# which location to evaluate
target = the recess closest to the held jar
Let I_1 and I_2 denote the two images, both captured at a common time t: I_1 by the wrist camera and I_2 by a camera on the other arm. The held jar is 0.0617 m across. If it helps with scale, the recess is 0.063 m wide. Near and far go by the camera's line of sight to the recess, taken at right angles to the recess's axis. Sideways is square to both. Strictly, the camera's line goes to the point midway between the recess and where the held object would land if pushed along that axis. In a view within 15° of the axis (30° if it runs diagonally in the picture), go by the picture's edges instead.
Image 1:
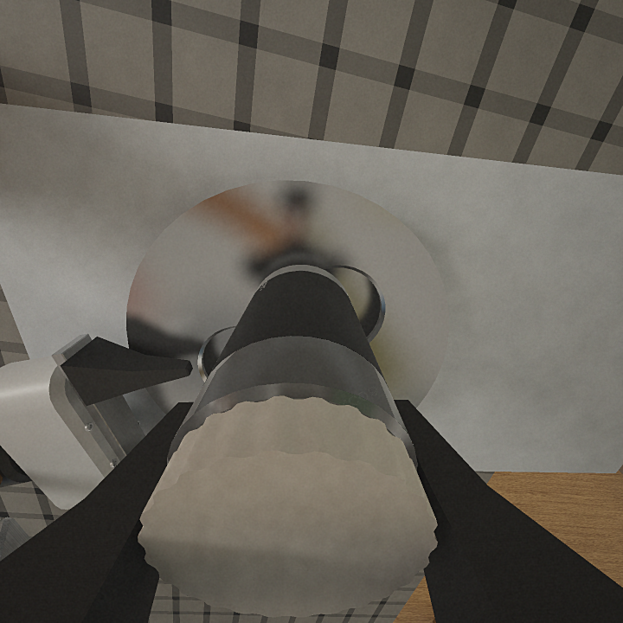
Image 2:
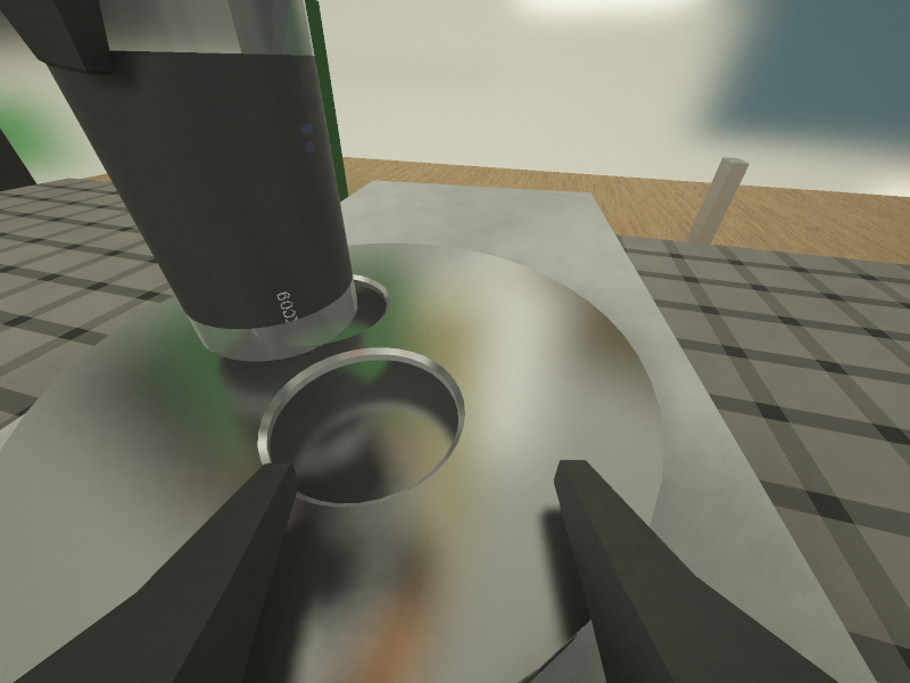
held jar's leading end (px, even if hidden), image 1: (301, 312)
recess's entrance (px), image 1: (335, 314)
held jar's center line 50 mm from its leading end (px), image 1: (299, 356)
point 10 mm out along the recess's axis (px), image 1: (338, 320)
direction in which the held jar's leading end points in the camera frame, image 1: [-0.01, -0.40, 0.92]
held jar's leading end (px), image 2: (284, 315)
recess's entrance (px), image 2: (321, 304)
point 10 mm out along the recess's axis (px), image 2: (317, 286)
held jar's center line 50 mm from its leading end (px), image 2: (242, 193)
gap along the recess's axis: 8.0 mm
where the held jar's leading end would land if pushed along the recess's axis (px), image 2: (289, 330)
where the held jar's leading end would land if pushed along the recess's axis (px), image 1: (301, 307)
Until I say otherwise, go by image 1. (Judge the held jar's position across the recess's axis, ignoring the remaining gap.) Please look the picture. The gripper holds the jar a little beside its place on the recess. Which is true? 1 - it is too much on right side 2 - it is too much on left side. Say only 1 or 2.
2
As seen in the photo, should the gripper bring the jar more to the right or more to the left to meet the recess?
It should bring it more to the right.
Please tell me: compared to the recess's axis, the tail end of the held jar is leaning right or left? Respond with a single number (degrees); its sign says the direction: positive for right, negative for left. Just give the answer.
-2
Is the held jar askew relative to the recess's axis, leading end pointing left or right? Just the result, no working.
right
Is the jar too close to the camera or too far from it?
Too close
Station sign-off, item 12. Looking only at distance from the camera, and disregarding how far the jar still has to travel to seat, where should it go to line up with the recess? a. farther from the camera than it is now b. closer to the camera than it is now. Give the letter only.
a
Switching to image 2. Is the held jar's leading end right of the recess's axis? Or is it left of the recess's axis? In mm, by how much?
left, 16.7 mm
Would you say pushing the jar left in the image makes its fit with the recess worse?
Yes
